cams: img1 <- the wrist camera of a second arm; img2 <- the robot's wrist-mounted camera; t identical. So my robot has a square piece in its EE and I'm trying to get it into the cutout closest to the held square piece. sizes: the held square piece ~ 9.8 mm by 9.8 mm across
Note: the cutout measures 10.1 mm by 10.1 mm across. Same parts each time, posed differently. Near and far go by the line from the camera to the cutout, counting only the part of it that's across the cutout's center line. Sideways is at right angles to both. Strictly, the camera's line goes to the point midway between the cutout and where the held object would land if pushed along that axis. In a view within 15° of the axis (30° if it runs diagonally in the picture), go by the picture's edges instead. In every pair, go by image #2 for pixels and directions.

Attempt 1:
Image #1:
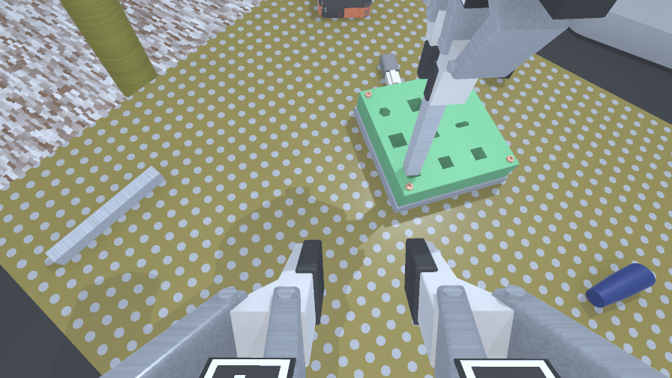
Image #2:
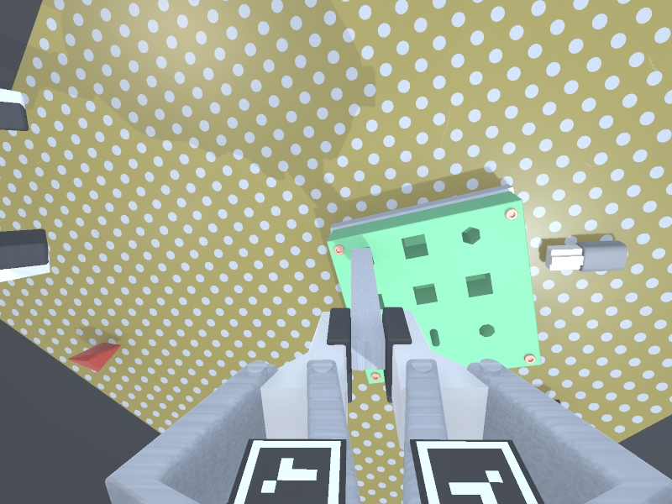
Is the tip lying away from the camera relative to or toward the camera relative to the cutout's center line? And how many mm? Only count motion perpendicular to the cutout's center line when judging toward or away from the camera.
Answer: 1.5 mm toward
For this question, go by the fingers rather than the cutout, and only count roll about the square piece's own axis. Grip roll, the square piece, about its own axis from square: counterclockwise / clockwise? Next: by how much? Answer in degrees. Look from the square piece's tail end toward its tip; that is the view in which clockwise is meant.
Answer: 0 deg
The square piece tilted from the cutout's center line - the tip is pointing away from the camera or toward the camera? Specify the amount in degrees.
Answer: 4 deg away
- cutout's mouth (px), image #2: [362, 257]

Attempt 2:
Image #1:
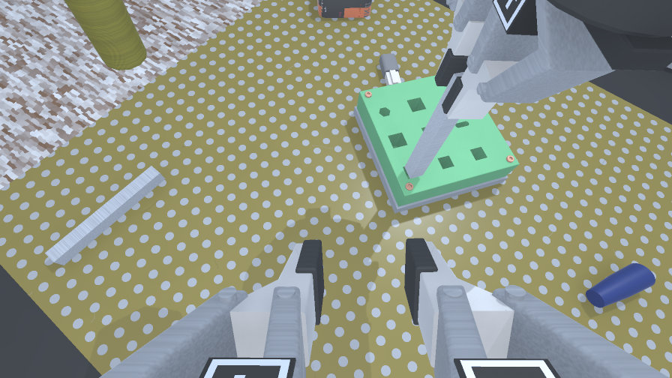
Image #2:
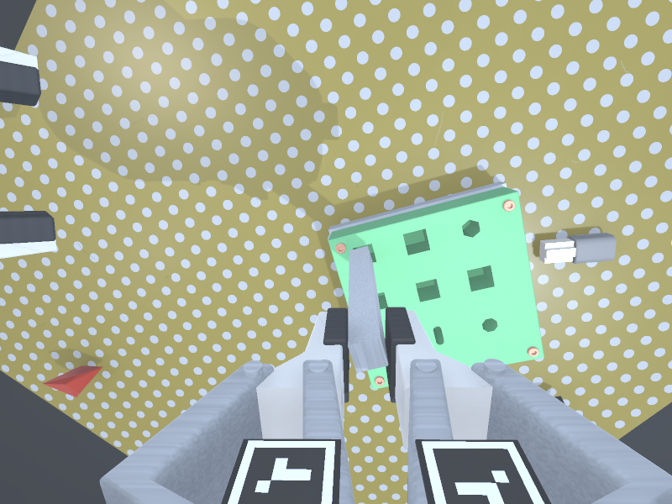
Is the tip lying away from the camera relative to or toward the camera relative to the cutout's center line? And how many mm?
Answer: 0.1 mm away
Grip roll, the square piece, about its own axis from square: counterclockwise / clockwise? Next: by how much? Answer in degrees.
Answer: 15 deg counterclockwise
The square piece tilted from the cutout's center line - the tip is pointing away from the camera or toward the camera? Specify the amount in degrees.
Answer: 2 deg toward
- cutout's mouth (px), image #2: [364, 255]

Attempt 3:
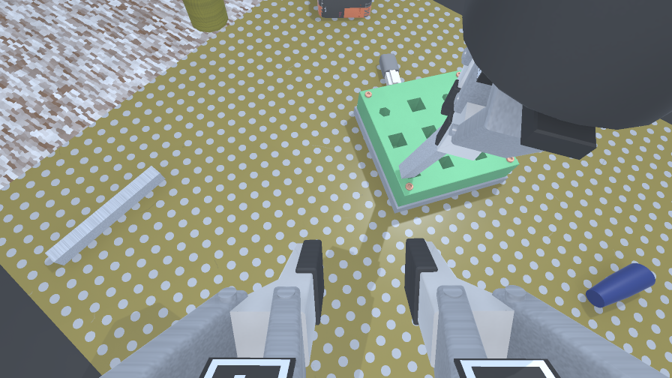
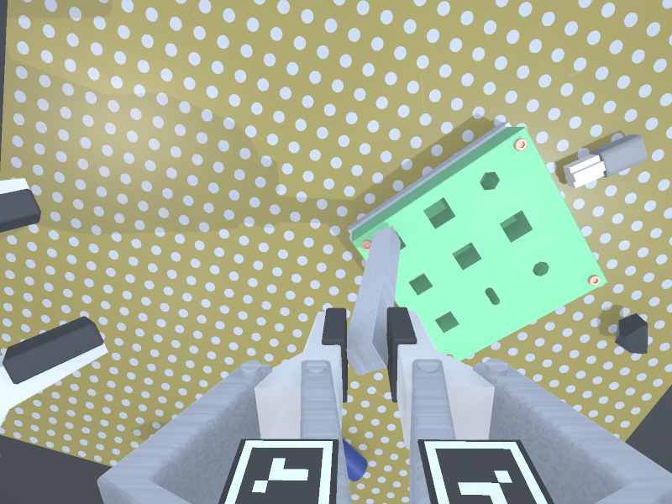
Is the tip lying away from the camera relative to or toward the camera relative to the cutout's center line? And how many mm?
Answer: 4.7 mm toward
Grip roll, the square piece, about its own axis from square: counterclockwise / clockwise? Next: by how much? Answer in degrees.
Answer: 27 deg counterclockwise
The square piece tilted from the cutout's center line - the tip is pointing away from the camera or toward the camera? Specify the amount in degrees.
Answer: 4 deg toward
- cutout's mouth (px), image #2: [392, 243]
